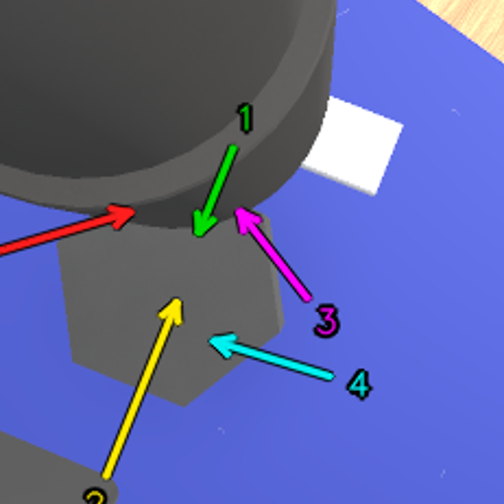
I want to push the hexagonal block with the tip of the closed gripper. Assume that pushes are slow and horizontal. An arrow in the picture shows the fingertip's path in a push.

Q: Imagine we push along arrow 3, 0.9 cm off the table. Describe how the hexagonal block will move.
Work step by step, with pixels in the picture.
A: The push goes from (307, 298) to (239, 212).
In the picture, it goes mostly up.
The center of mass is at (178, 285). Projected to the push's height, it's at (183, 284).
The push's line passes right of the center of mass.
Pushing up, right of the center of mass, turns it counterclockwise.
Answer: It slides, and turns counterclockwise by about 25° (seen from above).
